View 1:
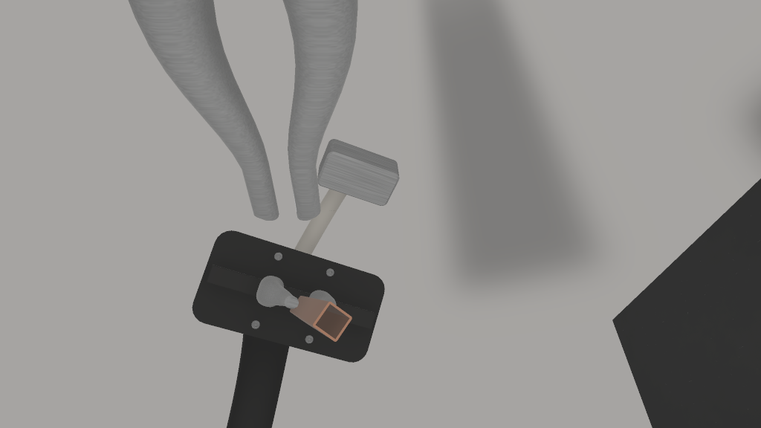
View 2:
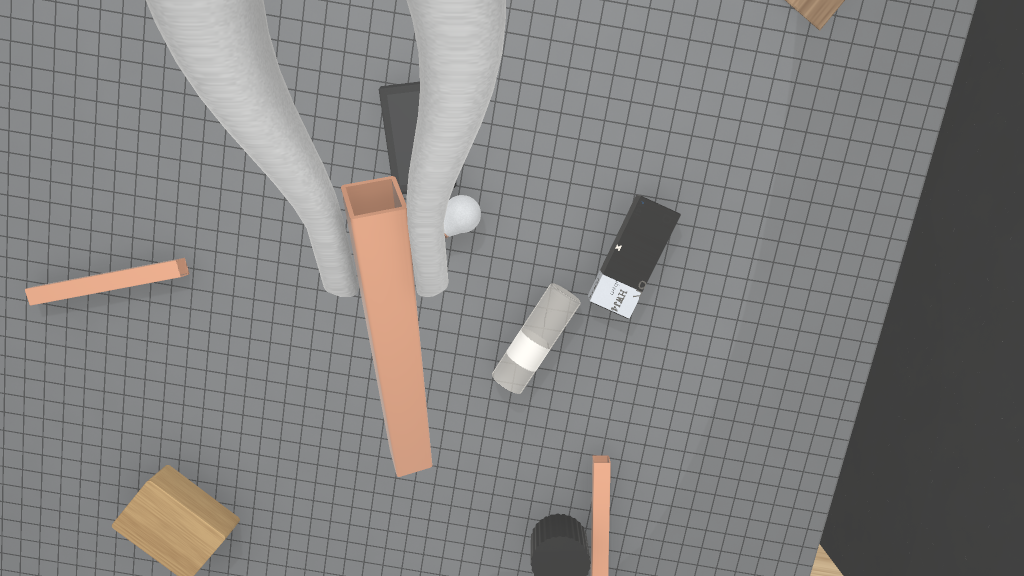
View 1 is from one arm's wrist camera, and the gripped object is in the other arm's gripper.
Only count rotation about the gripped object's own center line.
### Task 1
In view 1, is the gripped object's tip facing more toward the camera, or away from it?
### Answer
toward
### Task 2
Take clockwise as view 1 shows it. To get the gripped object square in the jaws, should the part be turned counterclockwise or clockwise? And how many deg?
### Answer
counterclockwise, 18.9°
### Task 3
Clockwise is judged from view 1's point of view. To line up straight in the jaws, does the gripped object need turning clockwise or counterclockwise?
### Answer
counterclockwise
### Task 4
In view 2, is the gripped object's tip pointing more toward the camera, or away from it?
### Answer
away
